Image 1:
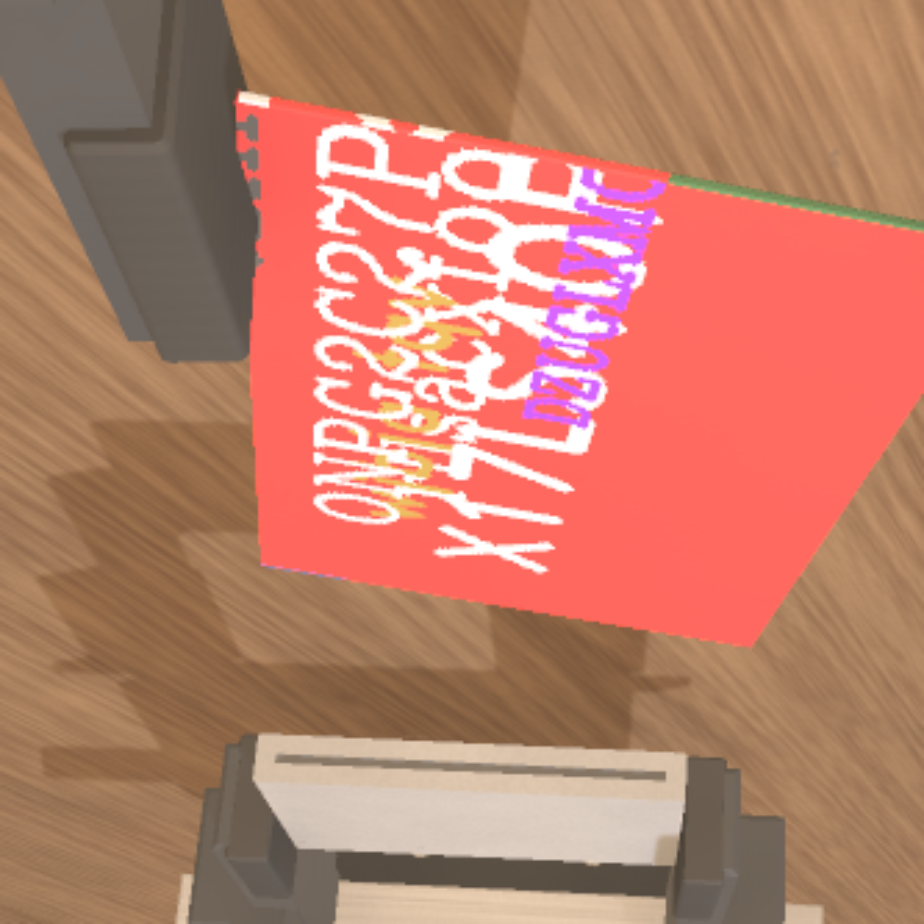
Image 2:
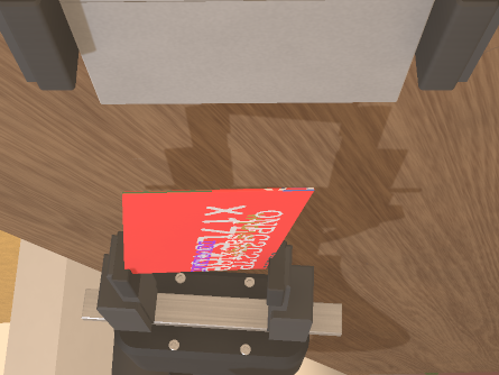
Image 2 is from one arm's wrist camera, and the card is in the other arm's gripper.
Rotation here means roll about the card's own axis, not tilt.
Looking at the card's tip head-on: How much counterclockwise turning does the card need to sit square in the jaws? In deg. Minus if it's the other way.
-8
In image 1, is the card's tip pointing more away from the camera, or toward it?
Away
